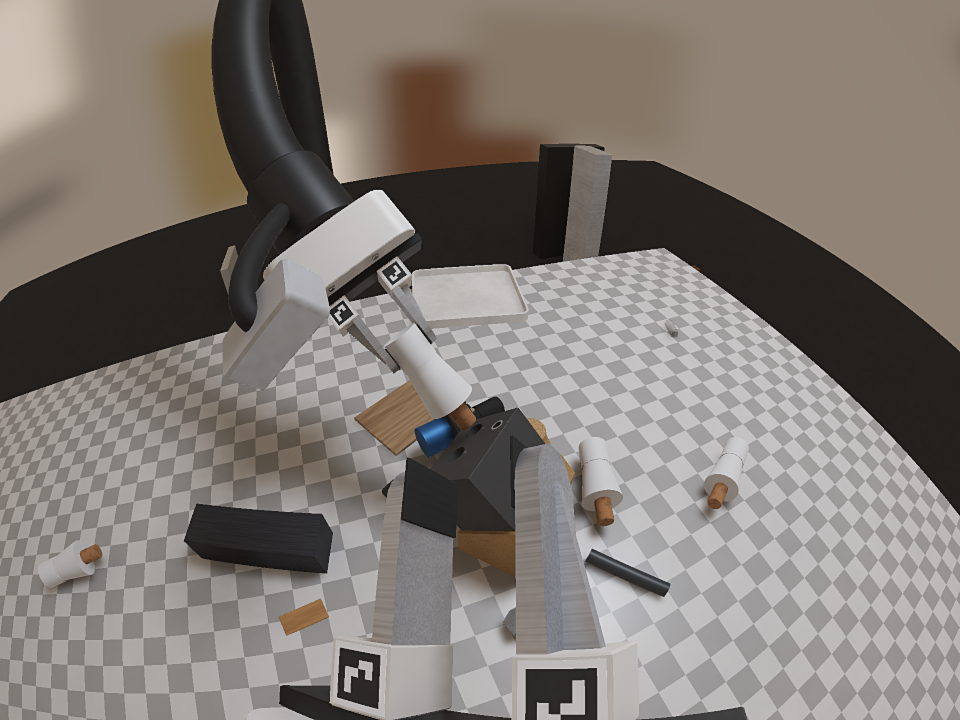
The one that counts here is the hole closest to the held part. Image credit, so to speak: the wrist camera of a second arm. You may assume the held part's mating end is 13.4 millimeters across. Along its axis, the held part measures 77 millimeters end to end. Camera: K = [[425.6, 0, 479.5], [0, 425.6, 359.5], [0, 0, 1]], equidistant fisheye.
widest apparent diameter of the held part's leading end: 19 px
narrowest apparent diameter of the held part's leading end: 7 px
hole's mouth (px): (473, 430)
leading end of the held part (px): (468, 423)

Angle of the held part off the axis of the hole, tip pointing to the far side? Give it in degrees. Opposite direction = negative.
2.1
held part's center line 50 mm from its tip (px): (424, 367)
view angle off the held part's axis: 69.1 degrees
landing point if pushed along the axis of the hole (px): (475, 432)
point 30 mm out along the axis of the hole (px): (447, 398)

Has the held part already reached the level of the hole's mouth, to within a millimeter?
no
